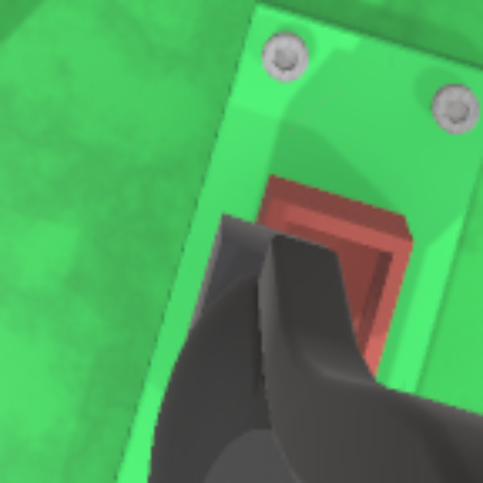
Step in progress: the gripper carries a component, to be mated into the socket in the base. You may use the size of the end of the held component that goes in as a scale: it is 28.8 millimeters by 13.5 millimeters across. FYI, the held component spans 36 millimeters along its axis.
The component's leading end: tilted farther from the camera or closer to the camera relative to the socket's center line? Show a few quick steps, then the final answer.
If it were straight, the component would be seen about 27° from end-on
It's seen about 25° from end-on
Its tail end leans 27 - 25 = 2° closer to the camera, so its leading end points farther from the camera
So: farther
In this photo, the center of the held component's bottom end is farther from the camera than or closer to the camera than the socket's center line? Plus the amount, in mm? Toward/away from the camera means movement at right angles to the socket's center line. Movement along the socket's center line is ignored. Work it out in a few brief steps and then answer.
Leading end at (241, 341), socket at (304, 352)
Gap along the axis ≈ 3.2 mm
Pushed straight in, it lands at (240, 328)
Its miss has a component of 29.8 px closer to the camera
Scale that way ≈ 8.18 px/mm
Offset = 29.8 / 8.18 = 3.6 mm
So: 3.6 mm closer
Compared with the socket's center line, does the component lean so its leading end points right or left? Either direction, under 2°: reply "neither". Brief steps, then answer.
Leading end at (241, 341)
20 mm back along its center line: (242, 432)
If it were straight, that would be at (244, 440)
The difference has a component of 1.0 px left
At about 9.39 px/mm, that's 1.0 / 9.39 = 0.1 mm
Its tail end leans asin(0.1 / 20) = 0° that way
So: neither
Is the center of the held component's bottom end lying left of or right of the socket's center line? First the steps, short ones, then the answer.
Leading end at (241, 341), socket at (304, 352)
Gap along the axis ≈ 3.2 mm
Pushed straight in, it lands at (240, 328)
Its miss has a component of 61.8 px left
Scale that way ≈ 8.0 px/mm
Offset = 61.8 / 8.0 = 7.7 mm
So: left
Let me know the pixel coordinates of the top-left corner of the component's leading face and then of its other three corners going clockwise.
(223, 214), (322, 246), (259, 470), (158, 437)
